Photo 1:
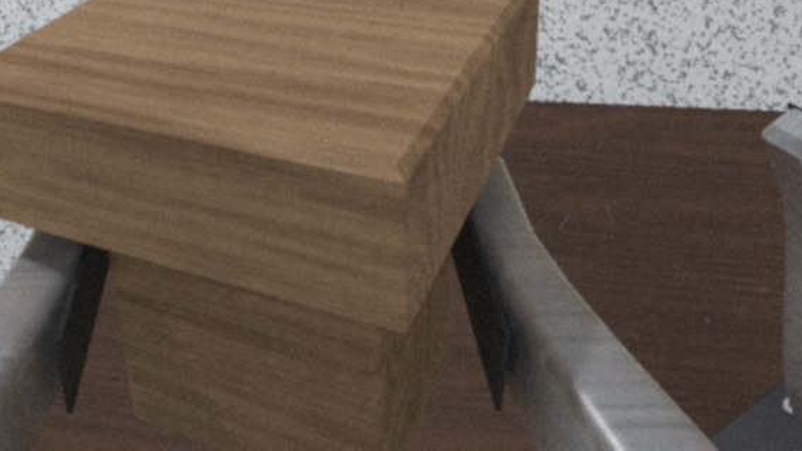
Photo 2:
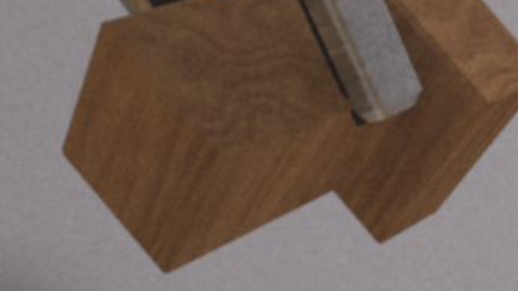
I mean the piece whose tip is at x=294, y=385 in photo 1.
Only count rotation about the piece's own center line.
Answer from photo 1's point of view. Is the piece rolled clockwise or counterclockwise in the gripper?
clockwise

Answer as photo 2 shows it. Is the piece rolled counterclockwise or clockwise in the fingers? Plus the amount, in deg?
counterclockwise, 27 deg

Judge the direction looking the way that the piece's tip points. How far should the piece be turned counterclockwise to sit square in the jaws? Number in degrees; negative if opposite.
27

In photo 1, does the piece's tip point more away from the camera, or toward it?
away
